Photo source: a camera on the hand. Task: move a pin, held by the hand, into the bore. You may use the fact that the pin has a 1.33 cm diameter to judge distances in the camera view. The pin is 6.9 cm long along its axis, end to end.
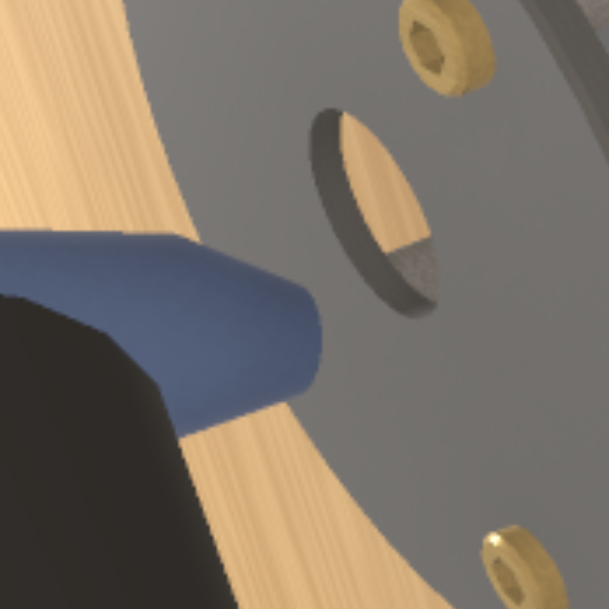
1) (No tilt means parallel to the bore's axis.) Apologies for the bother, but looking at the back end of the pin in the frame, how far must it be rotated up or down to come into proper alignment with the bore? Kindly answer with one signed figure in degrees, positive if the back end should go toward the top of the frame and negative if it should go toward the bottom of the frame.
-22°

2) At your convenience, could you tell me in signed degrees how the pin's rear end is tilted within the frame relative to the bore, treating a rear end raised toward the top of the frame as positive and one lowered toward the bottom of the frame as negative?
+22°

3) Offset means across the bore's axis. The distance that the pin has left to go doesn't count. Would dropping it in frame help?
No

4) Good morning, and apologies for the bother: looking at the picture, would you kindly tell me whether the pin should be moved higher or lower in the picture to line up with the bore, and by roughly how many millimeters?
Higher, by 5.6 mm

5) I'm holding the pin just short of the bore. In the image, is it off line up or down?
down

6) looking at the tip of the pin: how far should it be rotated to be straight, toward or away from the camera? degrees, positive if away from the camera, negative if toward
-11°

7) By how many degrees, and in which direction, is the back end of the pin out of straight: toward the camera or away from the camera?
11°, toward the camera
